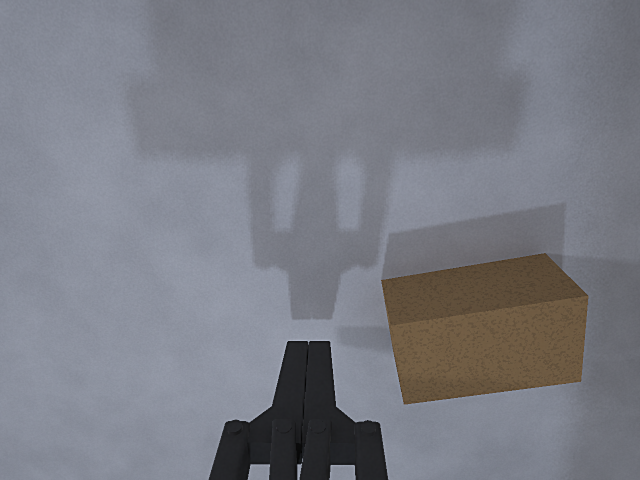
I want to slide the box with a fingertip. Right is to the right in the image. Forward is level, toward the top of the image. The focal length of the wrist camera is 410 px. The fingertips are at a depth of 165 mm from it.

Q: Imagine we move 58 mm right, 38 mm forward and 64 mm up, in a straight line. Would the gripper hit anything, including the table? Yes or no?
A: No

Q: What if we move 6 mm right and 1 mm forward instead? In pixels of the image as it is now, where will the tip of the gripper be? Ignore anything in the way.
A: (323, 348)
